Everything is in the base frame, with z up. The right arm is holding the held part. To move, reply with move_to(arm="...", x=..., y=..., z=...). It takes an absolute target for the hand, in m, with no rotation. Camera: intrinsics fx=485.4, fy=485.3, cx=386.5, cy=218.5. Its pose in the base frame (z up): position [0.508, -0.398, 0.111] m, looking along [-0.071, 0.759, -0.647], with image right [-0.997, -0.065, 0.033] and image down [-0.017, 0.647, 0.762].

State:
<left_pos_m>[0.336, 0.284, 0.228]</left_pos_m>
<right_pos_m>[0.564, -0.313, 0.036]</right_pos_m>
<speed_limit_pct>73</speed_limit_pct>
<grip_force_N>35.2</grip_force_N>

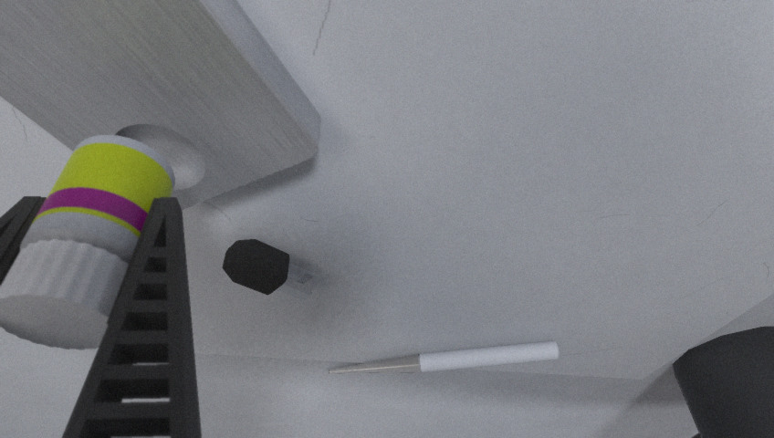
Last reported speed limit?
73%
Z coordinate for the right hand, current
0.036 m
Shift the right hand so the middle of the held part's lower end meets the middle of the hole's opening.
move_to(arm="right", x=0.565, y=-0.300, z=0.019)
